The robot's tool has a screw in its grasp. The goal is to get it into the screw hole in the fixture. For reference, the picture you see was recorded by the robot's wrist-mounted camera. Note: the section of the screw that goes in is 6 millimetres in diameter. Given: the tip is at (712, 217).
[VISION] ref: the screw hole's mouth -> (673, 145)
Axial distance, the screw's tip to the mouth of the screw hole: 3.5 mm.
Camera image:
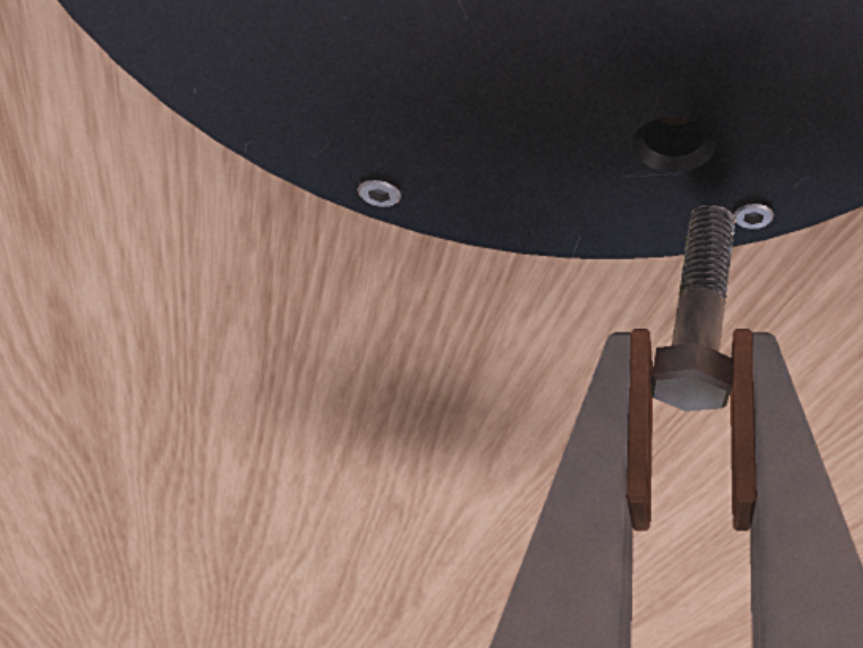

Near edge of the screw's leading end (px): (713, 203)
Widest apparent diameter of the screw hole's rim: 61 px
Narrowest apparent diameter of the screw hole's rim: 40 px
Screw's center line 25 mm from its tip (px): (690, 388)
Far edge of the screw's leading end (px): (712, 230)
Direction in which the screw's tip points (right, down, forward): [0.12, -0.86, 0.50]
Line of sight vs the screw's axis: 54 deg
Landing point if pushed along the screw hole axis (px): (712, 195)
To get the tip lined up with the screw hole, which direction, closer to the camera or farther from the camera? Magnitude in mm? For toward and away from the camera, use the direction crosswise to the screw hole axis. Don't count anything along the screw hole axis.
Closer, 10.0 mm
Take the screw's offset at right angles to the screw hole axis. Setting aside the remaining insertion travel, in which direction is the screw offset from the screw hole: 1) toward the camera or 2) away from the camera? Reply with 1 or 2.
2
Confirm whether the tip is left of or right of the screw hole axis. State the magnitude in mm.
Right, 4.9 mm
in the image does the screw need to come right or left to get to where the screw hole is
left
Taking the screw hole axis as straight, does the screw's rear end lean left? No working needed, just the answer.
Yes
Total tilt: 7 deg
